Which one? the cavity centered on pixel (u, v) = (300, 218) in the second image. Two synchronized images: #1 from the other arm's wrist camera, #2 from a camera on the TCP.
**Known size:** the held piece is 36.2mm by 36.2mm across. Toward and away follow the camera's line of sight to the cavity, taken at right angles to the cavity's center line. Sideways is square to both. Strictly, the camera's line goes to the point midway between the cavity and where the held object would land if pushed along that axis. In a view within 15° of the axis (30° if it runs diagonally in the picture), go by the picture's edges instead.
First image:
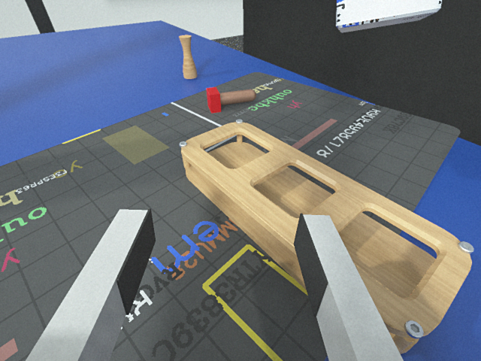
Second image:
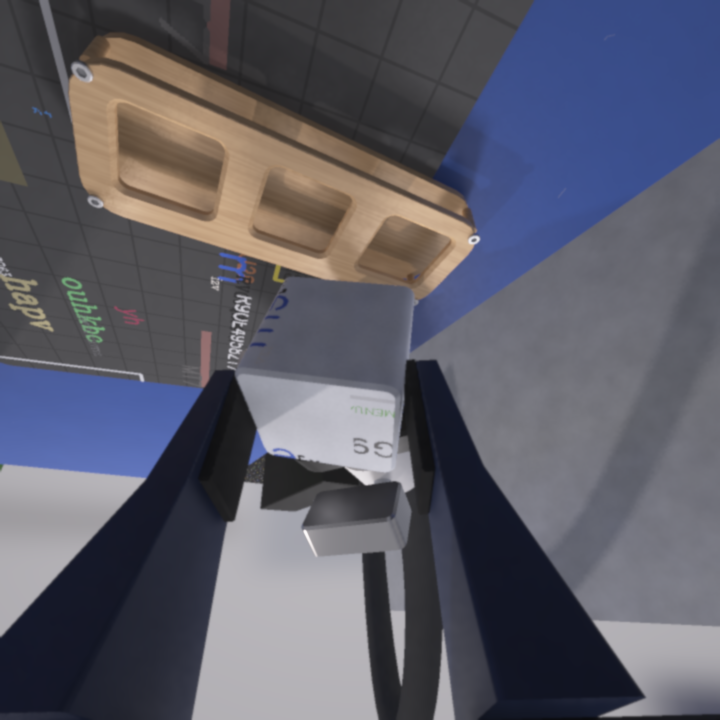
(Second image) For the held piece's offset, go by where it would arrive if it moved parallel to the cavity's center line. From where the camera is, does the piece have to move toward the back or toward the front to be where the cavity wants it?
back
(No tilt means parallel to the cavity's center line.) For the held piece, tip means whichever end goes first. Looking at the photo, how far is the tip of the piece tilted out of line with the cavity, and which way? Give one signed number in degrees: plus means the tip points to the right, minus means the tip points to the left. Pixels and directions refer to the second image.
13.4°
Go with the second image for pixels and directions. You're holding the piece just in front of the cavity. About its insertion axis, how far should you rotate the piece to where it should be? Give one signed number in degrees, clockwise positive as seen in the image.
+29.3°
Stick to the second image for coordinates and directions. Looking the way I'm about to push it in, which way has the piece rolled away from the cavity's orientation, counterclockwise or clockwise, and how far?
Counterclockwise, 29.3°.
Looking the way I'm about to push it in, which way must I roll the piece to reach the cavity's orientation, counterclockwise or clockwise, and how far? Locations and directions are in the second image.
Clockwise, 29.3°.
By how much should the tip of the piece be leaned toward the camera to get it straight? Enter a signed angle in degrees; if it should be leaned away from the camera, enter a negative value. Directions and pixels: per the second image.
11.0°
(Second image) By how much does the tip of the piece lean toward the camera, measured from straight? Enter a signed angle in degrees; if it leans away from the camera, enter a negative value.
-11.0°
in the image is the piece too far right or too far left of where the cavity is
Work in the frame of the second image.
too far right
